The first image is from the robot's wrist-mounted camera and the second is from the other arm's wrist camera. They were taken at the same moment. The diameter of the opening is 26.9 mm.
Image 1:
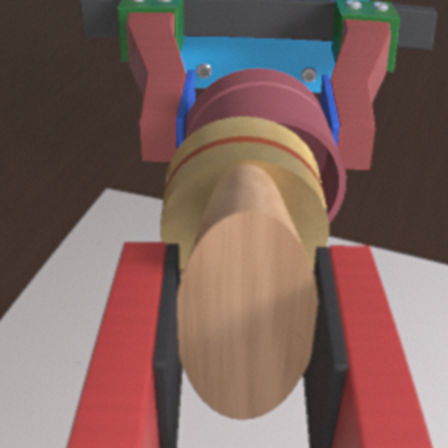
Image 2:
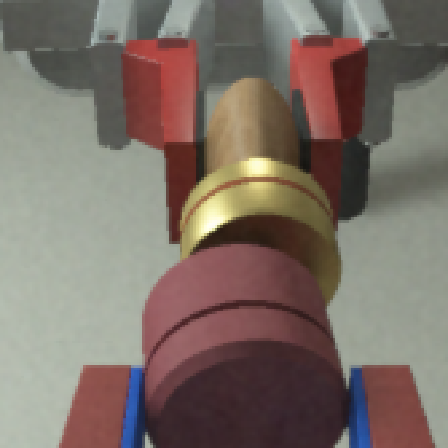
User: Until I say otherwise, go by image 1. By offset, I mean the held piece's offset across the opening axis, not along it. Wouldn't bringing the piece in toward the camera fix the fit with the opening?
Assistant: No
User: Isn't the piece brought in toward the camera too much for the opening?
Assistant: Yes
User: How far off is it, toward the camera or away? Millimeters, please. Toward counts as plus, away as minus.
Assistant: +5.2 mm
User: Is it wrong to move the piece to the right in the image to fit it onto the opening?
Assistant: No
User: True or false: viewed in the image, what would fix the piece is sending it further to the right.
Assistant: True
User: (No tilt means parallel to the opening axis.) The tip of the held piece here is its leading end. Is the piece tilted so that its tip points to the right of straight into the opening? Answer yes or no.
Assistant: yes
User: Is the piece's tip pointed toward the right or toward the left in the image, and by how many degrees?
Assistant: Toward the right, 4°
